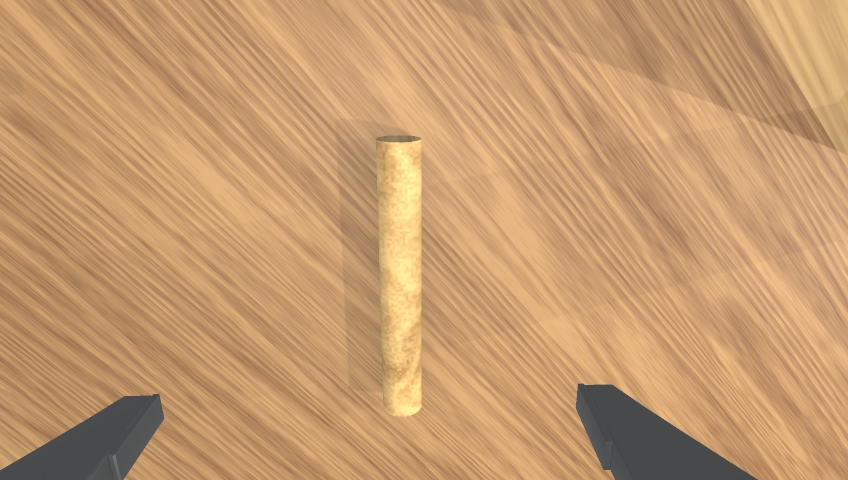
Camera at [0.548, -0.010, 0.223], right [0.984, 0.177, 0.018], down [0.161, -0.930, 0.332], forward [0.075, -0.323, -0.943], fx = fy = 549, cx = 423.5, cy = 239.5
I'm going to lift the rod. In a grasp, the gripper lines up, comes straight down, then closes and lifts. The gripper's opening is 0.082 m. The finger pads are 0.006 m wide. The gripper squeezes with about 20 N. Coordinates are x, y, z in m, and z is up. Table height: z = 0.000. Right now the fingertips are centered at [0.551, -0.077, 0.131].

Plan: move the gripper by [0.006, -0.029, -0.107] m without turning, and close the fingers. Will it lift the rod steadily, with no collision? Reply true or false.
false

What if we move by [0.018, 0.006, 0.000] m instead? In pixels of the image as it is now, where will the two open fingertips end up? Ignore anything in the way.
[259, 392] and [674, 382]
